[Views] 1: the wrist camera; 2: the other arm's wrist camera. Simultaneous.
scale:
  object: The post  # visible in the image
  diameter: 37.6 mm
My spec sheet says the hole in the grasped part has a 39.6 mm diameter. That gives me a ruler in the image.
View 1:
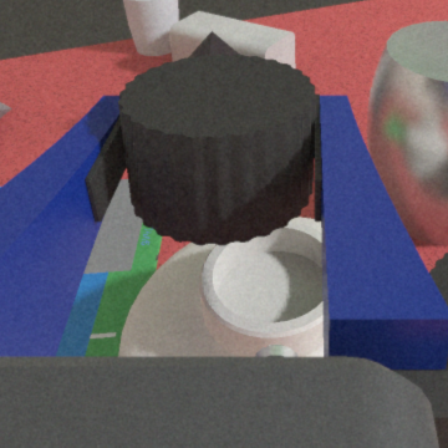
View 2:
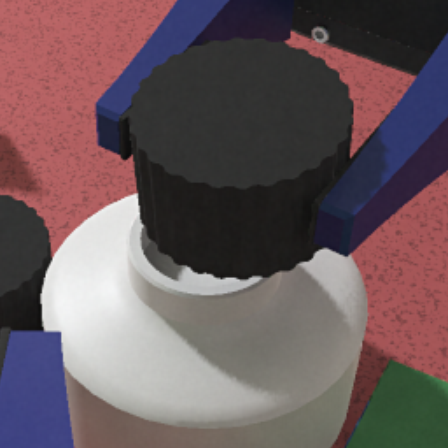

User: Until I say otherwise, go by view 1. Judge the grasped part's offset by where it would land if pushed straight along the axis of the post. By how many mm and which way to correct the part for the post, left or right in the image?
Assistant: 11 mm right
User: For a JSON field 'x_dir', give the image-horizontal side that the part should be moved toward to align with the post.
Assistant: right
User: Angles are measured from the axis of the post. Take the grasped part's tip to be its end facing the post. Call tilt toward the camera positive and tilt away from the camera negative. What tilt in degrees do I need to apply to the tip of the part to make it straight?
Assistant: -5°
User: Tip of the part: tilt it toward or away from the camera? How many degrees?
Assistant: Away, 5°
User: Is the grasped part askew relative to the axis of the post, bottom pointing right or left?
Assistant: Left
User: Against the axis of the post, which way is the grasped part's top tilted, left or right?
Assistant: Right
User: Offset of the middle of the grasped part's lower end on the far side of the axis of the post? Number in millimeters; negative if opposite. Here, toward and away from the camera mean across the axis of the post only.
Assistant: 7
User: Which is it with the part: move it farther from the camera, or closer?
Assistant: Move it closer to the camera, 7 mm.
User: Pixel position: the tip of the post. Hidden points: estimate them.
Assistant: [274, 270]
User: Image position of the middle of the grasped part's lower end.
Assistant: [223, 185]
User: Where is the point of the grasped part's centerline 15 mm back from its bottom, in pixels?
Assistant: [221, 131]
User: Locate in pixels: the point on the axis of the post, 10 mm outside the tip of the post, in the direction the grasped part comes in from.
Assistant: [272, 241]
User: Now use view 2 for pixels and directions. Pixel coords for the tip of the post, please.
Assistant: [205, 238]
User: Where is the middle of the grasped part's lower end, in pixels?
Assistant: [240, 201]
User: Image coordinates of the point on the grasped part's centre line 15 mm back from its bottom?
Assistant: [240, 149]
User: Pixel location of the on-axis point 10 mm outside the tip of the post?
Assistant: [206, 207]
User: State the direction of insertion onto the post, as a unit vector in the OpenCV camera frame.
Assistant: [0.03, 0.67, 0.74]
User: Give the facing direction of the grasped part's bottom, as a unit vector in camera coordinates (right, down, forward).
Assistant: [0.10, 0.63, 0.77]
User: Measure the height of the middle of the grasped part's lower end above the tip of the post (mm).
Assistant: 22
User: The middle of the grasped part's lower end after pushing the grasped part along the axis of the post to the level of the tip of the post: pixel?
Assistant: [235, 273]
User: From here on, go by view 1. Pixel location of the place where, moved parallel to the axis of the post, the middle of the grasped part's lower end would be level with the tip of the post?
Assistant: [230, 253]
